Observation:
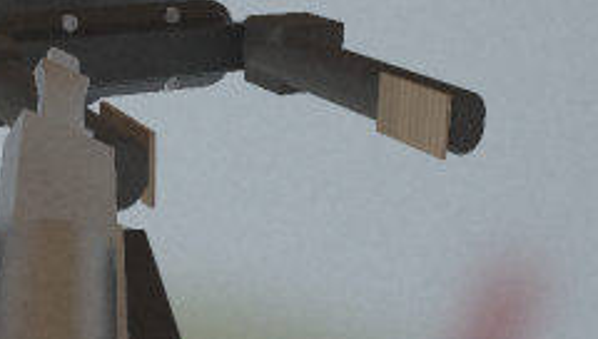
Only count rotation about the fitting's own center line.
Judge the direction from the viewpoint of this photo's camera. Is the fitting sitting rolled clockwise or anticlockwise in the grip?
Clockwise

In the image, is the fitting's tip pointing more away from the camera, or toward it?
Away
